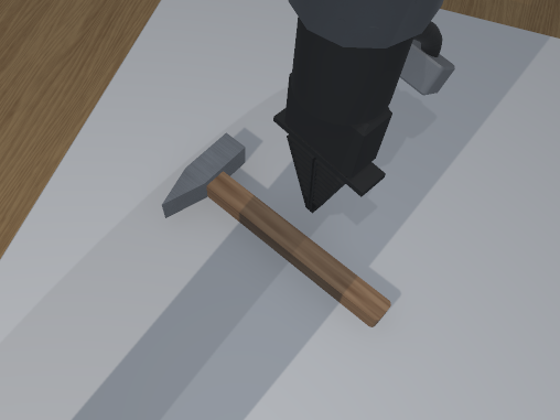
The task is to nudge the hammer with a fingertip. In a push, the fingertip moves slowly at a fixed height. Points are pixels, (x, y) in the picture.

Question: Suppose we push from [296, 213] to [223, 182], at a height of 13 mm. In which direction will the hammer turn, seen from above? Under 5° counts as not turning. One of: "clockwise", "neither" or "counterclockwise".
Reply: clockwise
